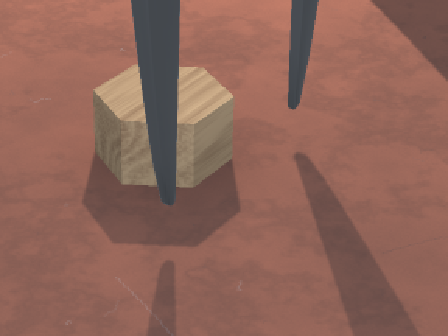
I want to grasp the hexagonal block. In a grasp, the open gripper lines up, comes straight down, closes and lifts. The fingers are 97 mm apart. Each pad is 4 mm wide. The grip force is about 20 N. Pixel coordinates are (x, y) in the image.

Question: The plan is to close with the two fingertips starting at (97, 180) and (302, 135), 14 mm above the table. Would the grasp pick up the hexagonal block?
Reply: No.
